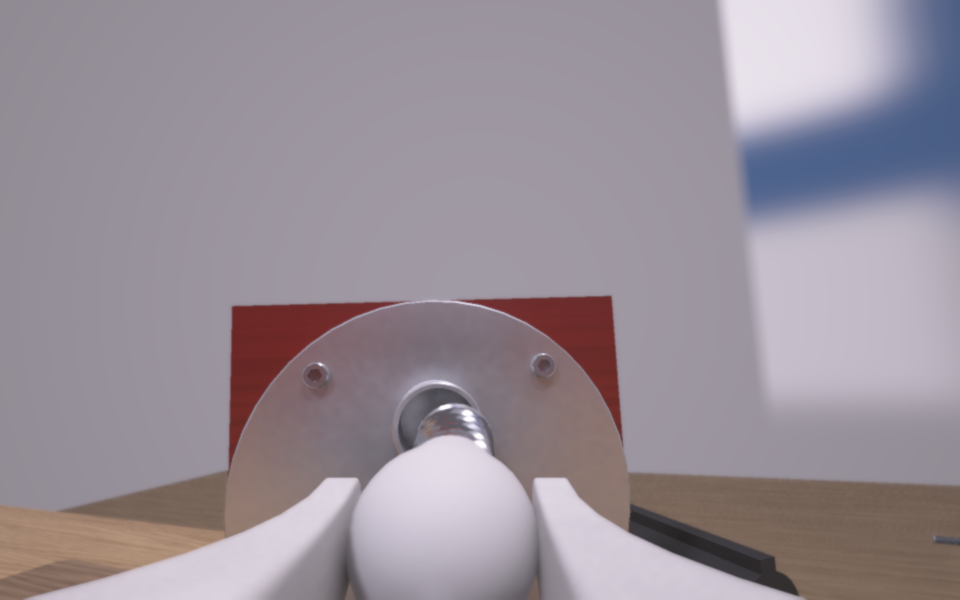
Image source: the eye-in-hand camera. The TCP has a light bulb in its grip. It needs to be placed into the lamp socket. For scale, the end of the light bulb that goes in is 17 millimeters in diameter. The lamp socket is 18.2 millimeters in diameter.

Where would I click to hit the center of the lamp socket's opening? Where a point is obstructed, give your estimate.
[438, 428]
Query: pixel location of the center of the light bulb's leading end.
[455, 437]
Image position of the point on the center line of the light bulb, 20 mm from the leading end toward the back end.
[449, 486]
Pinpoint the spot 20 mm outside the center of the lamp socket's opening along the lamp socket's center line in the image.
[441, 440]
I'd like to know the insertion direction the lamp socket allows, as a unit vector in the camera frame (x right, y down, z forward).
[-0.11, 0.13, 0.98]
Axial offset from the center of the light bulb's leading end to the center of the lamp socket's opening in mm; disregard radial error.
Hard to tell when looking along the axis: roughly 0 to 13 mm. A look from the side would settle it.
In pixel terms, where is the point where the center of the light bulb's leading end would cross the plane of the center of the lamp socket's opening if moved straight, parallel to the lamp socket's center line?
[453, 434]
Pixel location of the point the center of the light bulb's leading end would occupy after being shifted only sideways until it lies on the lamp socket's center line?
[438, 430]
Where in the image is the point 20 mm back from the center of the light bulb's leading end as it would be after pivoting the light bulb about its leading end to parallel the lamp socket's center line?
[462, 452]
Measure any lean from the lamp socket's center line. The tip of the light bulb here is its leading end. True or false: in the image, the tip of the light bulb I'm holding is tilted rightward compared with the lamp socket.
True
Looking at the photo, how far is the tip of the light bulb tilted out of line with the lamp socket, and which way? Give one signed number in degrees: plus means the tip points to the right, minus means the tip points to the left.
6°
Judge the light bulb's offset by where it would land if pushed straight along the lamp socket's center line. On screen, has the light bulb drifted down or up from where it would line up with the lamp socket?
Down
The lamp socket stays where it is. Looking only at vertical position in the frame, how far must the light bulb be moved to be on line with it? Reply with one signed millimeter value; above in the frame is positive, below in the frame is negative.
+1.6 mm
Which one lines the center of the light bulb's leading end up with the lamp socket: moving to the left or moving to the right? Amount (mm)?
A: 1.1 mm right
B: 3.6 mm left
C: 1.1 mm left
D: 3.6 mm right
B
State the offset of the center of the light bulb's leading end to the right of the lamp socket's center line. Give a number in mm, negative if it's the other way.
3.6
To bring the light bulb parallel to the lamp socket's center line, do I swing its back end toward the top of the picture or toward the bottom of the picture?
up
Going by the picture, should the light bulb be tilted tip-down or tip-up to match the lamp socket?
tip-down
